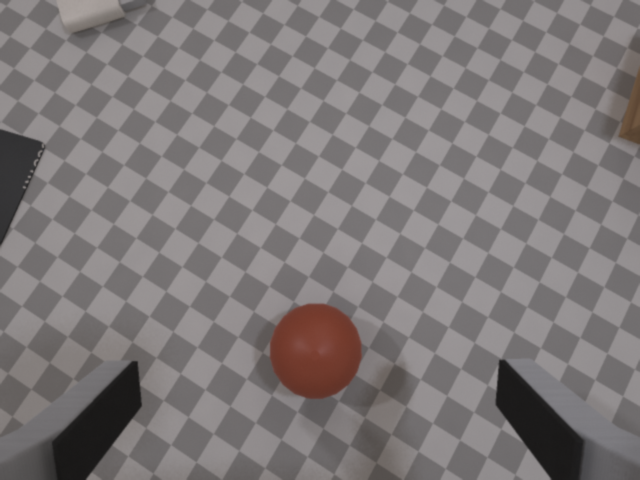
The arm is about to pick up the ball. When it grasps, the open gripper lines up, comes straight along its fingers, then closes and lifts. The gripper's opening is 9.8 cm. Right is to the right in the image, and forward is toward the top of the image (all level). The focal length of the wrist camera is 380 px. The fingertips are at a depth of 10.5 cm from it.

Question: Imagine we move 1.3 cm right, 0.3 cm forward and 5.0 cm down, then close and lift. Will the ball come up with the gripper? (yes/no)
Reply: yes

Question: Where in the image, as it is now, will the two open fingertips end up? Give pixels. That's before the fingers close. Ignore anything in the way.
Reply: [229, 351] and [471, 350]

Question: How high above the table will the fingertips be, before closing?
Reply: 1.1 cm

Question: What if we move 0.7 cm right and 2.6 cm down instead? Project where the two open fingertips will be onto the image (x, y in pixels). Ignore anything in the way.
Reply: [196, 368] and [482, 367]

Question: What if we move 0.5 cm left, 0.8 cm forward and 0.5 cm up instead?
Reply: [114, 355] and [481, 354]

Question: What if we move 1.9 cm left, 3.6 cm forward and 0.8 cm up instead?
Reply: [68, 248] and [430, 246]

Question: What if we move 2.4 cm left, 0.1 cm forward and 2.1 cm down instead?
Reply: [98, 365] and [394, 364]
